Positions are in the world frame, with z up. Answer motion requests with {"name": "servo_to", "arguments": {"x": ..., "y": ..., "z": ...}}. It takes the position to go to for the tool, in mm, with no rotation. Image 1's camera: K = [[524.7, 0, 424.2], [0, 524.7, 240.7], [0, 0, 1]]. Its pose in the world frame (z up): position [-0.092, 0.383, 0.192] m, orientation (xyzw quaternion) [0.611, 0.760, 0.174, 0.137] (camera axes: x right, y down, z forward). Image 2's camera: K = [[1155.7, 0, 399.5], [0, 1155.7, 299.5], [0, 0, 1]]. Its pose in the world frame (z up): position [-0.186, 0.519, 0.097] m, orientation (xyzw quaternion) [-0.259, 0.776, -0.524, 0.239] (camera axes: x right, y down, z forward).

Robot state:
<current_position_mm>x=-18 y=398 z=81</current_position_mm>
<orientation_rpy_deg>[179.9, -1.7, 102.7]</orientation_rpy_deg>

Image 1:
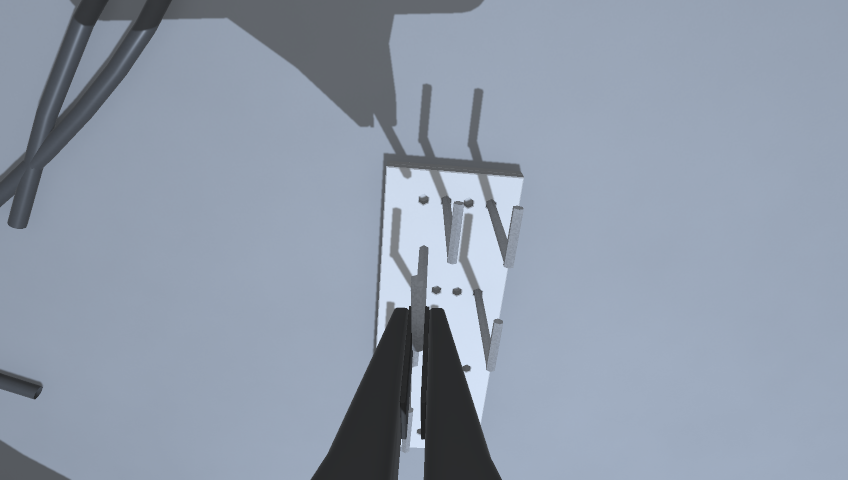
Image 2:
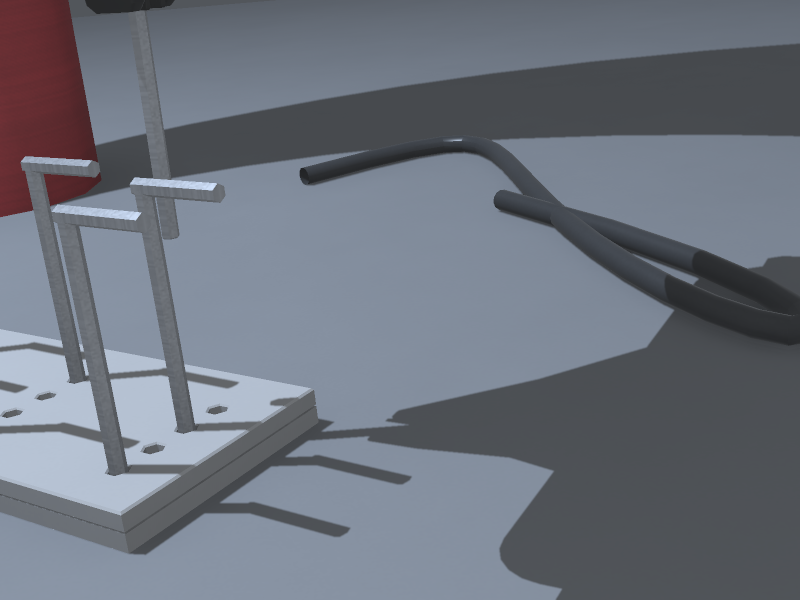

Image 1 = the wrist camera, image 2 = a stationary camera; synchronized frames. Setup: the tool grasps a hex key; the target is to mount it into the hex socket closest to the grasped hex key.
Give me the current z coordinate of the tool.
81 mm
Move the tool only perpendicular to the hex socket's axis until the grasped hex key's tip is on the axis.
{"name": "servo_to", "arguments": {"x": -22, "y": 397, "z": 81}}
